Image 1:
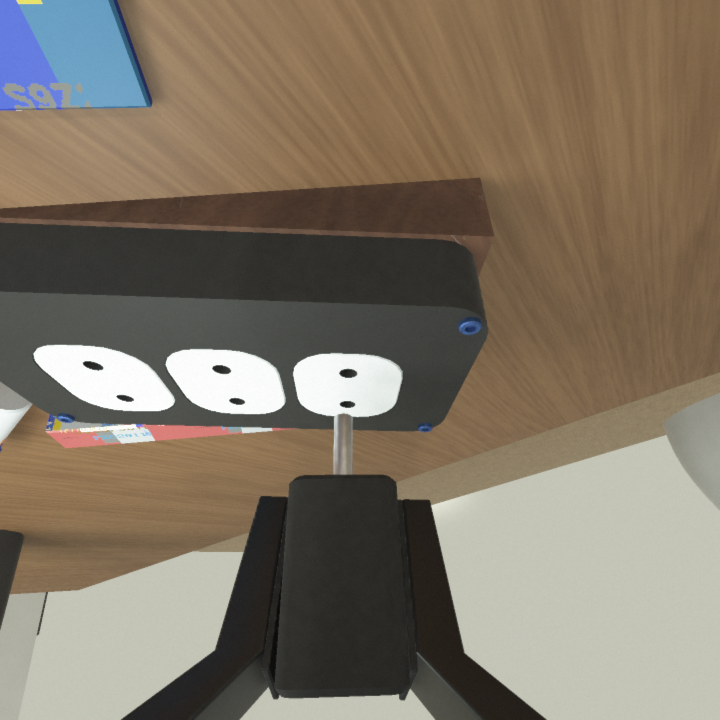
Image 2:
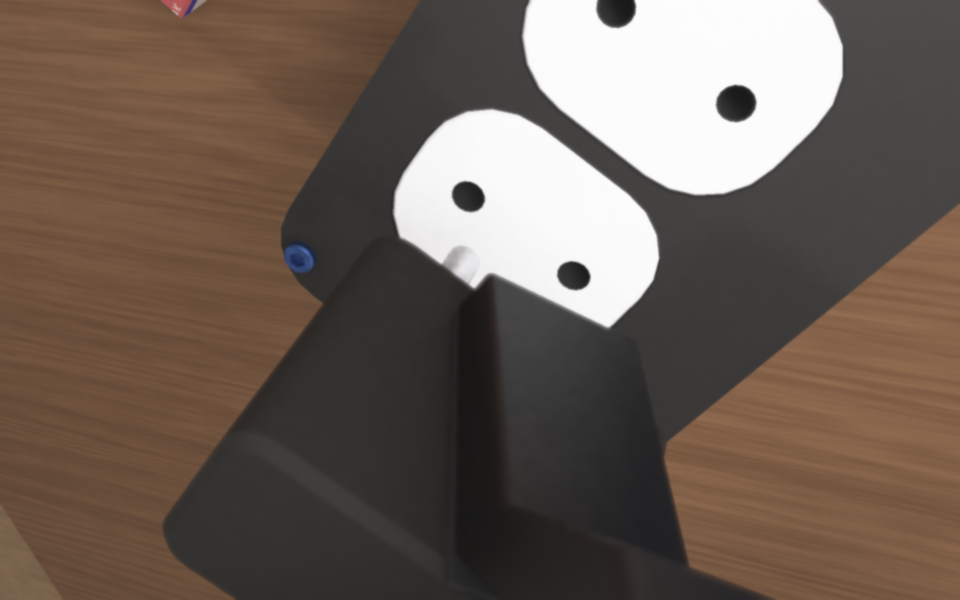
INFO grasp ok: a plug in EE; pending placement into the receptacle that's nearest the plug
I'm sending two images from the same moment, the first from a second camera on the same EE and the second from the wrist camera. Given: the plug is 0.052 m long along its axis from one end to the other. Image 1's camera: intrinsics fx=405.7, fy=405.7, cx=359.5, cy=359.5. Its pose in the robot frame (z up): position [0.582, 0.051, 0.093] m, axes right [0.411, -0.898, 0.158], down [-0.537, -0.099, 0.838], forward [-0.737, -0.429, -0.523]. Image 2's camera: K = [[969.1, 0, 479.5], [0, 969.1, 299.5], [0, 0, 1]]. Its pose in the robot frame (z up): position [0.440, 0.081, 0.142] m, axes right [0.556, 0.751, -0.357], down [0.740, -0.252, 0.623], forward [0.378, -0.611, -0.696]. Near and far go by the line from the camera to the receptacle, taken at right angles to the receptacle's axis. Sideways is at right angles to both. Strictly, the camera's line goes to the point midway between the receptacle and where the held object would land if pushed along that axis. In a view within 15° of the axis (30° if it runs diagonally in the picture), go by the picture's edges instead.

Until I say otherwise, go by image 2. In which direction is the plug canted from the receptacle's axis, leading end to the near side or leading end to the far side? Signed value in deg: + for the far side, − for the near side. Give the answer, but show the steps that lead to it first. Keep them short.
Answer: If it were straight, the plug would be seen about 35° from end-on
It's seen about 37° from end-on
Its tail end leans 37 - 35 = 2° to the far side, so its leading end points to the near side
Final answer: -2
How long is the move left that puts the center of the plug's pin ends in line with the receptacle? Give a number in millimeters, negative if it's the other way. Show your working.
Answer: Leading end at (523, 300), receptacle at (521, 236)
Gap along the axis ≈ 14.2 mm
Pushed straight in, it lands at (546, 248)
Its miss has a component of 27.6 px right
Scale that way ≈ 6.98 px/mm
Offset = 27.6 / 6.98 = 4.0 mm
Final answer: 4.0
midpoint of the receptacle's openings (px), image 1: (347, 390)
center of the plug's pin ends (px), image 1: (343, 430)
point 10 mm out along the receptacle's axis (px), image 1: (346, 421)
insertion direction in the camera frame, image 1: [0.01, -0.84, 0.54]
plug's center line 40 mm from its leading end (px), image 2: (421, 522)
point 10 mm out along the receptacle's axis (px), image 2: (504, 271)
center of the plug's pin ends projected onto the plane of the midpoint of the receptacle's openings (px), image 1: (344, 383)
